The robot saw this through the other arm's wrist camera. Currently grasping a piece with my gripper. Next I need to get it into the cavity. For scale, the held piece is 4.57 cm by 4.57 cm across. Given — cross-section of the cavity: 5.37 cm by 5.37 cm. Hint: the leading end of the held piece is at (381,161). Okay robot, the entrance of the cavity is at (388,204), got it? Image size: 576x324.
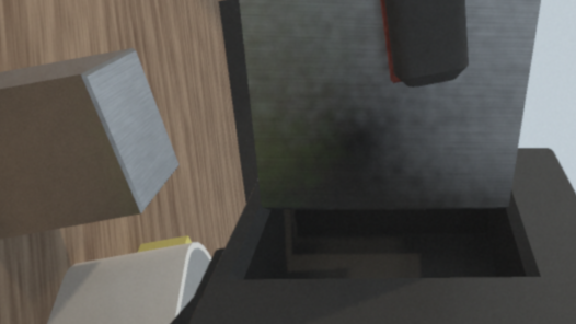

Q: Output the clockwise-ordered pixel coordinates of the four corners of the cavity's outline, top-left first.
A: (288,157), (492,156), (528,270), (240,273)
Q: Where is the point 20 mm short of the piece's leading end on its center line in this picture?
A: (383,67)
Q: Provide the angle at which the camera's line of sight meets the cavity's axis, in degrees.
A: 62°
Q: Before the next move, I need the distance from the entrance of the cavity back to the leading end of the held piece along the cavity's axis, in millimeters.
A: 9.8 mm
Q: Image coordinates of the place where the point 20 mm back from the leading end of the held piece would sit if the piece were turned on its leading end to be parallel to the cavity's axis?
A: (378,67)
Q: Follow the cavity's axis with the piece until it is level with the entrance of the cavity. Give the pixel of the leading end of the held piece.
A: (383,201)
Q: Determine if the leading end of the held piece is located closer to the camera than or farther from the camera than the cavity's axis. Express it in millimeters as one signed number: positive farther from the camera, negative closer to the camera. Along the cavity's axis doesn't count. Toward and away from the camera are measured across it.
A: 1.8
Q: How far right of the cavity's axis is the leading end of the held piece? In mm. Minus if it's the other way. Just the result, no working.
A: -1.1
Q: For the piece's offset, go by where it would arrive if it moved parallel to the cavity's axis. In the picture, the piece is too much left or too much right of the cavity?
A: Too much left
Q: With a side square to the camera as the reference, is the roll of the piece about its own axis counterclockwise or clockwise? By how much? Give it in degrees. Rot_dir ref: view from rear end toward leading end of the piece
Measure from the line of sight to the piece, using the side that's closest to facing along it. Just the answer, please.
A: counterclockwise, 3°
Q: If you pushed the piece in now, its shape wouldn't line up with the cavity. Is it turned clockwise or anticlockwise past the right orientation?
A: It's turned anticlockwise past it.
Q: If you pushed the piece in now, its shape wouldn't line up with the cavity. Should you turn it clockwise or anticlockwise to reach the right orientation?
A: Turn it clockwise.
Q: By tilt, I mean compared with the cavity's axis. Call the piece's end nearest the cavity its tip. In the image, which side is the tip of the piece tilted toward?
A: Left
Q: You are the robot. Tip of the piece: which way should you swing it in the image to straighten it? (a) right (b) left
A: a
